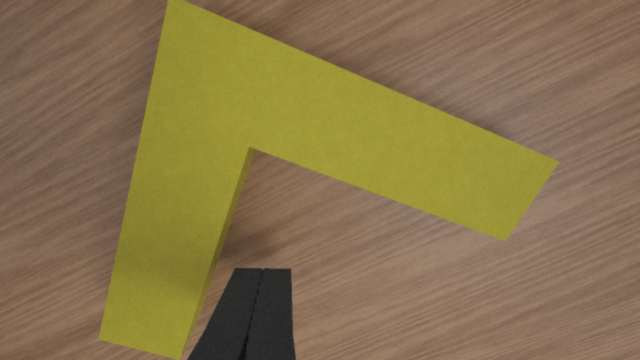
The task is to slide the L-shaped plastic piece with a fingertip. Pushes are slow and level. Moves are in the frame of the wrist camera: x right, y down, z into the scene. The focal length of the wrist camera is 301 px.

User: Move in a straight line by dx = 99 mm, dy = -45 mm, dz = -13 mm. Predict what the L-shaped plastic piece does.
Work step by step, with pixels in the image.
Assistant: The push goes from (263, 283) to (594, 143).
In the image, it goes mostly right.
The center of mass is at (275, 179). Projected to the push's height, it's at (274, 184).
The push's line passes below the center of mass.
Pushing right, below the center of mass, turns it counterclockwise.
Answer: It slides, and turns counterclockwise by about 20° (seen from above).

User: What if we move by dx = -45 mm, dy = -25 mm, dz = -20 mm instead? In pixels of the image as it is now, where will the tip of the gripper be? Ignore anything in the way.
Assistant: (84, 215)

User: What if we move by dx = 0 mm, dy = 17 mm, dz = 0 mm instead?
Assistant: (263, 335)

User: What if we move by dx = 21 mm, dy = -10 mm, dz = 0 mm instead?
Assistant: (325, 253)

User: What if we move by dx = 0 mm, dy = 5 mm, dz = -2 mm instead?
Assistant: (261, 301)
